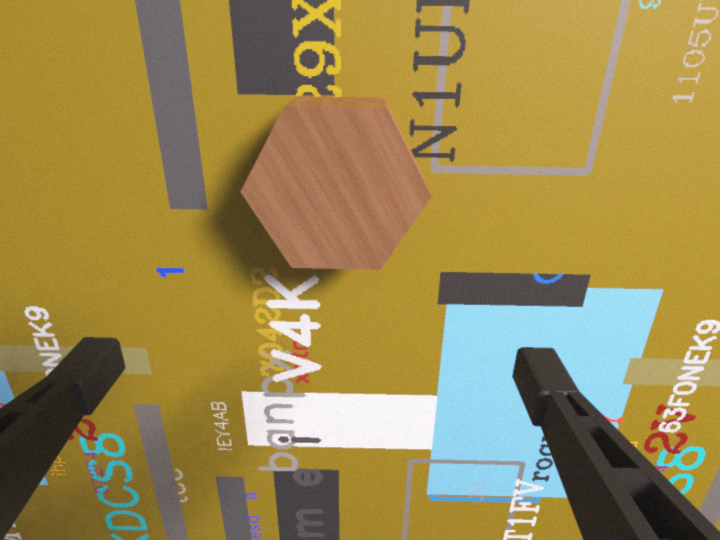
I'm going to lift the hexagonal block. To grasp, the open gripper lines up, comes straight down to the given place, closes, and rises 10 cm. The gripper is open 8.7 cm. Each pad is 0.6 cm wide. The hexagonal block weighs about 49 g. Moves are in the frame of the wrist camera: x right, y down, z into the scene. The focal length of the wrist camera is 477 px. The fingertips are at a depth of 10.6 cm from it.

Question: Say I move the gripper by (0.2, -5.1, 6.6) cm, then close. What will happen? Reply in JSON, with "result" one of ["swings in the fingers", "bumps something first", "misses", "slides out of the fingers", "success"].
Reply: {"result": "success"}
